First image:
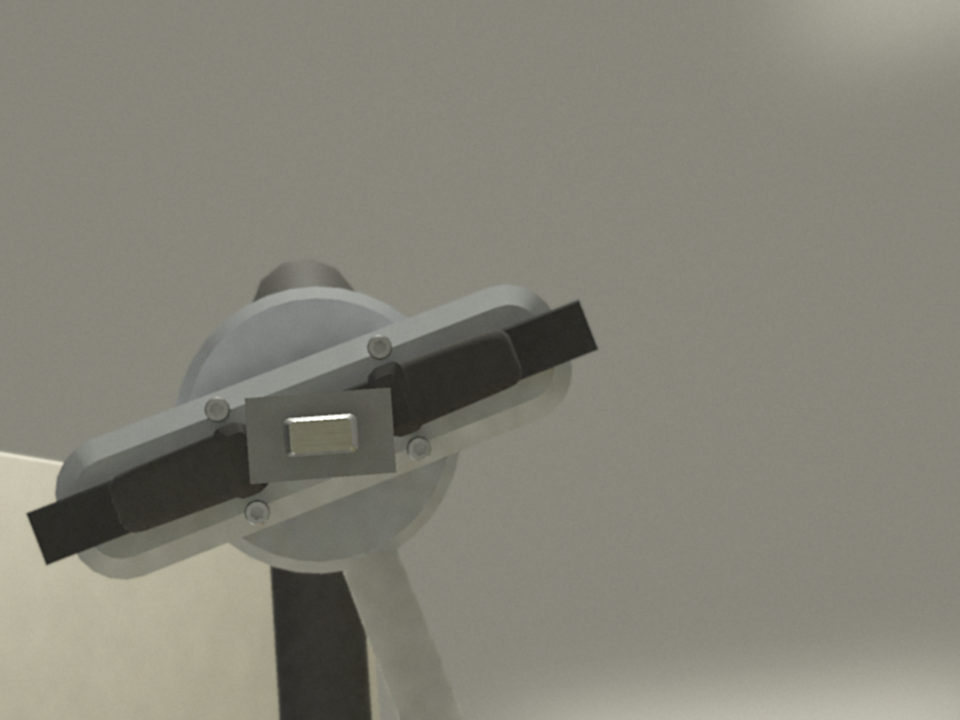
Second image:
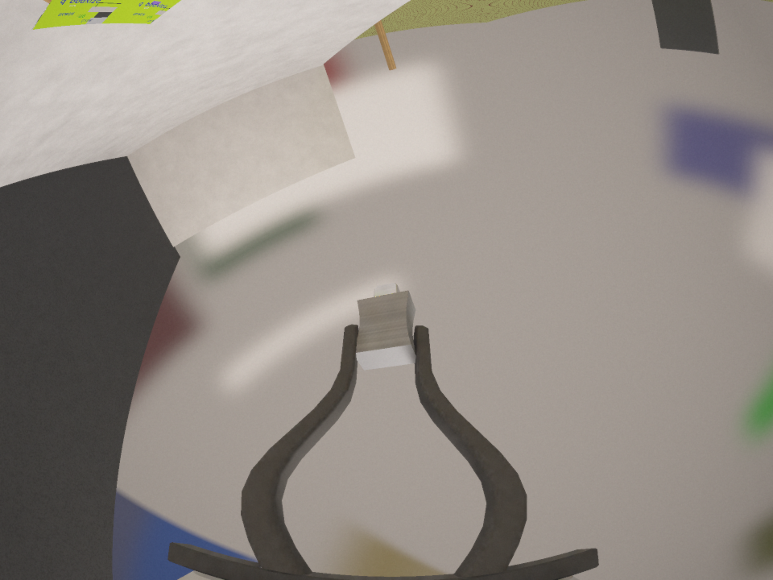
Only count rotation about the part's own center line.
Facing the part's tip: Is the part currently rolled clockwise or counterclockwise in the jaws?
clockwise

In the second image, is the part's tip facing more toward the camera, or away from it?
away

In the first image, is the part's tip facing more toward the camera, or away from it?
toward
